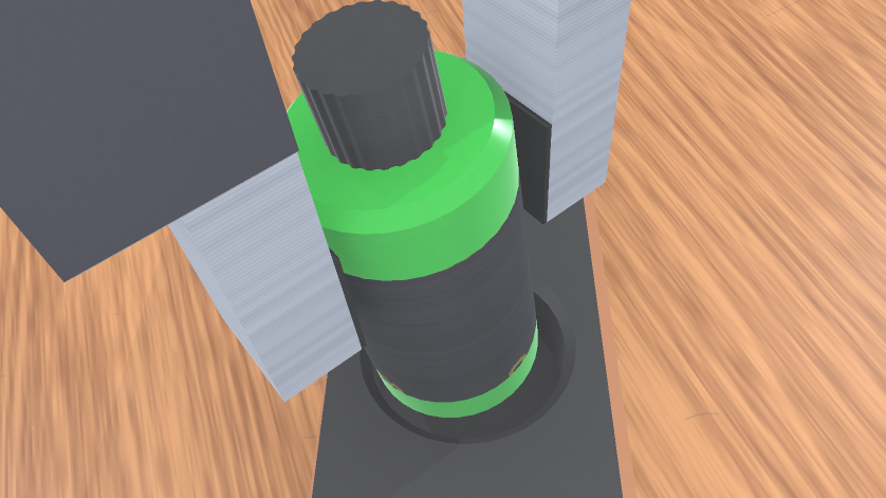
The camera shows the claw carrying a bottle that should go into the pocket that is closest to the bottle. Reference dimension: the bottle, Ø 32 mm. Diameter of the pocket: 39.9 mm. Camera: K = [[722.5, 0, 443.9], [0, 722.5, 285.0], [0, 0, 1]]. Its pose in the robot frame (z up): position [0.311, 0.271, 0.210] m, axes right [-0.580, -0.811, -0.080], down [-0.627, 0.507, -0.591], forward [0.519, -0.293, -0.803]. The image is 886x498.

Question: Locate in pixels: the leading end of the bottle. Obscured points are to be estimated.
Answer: x=456, y=344
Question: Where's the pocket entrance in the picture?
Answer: x=466, y=343
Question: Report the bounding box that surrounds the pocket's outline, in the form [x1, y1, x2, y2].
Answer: [369, 266, 565, 433]
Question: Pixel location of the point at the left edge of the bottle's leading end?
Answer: x=387, y=355
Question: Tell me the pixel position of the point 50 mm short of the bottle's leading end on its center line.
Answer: x=402, y=178
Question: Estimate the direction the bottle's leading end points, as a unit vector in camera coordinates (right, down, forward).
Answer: [0.16, 0.53, 0.83]
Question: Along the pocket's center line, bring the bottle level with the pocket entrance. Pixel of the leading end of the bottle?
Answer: x=458, y=356
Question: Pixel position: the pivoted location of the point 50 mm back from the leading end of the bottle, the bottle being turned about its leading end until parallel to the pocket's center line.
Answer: x=433, y=158
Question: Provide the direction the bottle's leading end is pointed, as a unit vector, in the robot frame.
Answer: [0.00, -0.11, -0.99]
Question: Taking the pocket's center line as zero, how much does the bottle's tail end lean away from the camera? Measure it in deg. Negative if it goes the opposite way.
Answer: -3
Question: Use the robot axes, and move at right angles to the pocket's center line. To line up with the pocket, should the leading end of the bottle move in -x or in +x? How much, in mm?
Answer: +x, 1.4 mm
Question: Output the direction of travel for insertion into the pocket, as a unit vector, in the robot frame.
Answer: [0.00, 0.00, -1.00]
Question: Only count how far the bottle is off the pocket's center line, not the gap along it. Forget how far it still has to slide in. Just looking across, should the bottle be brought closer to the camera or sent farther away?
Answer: farther away
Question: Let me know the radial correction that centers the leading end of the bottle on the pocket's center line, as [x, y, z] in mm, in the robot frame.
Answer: [1.4, -3.2, 0.0]
